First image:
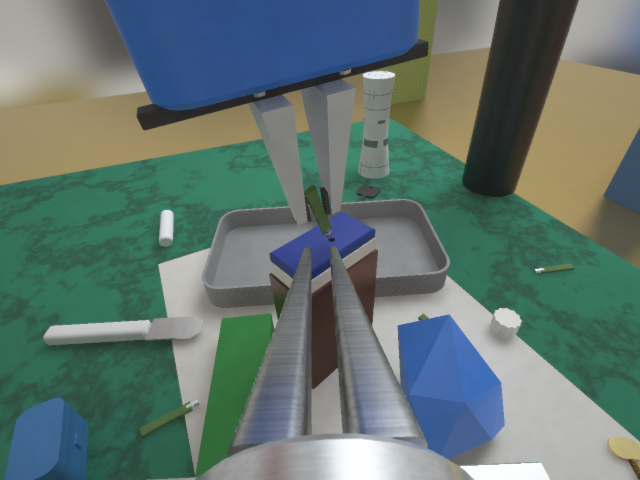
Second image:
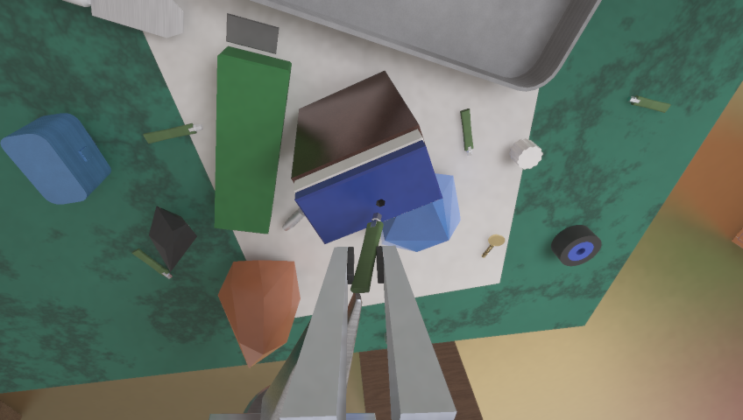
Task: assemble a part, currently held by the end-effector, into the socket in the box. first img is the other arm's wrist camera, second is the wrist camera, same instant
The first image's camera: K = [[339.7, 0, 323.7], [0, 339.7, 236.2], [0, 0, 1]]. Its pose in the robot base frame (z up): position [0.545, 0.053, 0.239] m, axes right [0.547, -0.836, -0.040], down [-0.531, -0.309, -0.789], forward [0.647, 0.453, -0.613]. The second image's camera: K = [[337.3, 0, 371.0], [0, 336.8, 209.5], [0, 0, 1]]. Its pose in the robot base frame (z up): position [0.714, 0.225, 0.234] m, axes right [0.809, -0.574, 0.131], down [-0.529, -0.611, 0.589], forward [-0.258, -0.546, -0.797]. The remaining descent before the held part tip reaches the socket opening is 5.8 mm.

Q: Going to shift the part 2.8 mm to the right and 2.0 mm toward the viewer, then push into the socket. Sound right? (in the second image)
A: Not yet. Tilt the part's back end 19° to the right and 4° toward the viewer, pivoting on its leading end. Then make that move, and guide it straight in.
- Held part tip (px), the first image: (329, 235)
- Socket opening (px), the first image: (331, 239)
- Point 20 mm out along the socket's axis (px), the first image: (330, 212)
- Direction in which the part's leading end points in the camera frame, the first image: [0.27, 0.59, 0.76]
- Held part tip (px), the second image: (377, 215)
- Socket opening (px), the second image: (380, 203)
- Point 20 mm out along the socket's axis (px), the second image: (388, 231)
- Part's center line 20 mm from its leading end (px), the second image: (369, 250)
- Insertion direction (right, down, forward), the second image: [-0.13, -0.59, 0.80]
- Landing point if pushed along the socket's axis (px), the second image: (375, 208)
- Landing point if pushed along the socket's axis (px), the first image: (329, 243)
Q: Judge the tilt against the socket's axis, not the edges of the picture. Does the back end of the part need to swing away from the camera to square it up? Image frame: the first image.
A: Yes
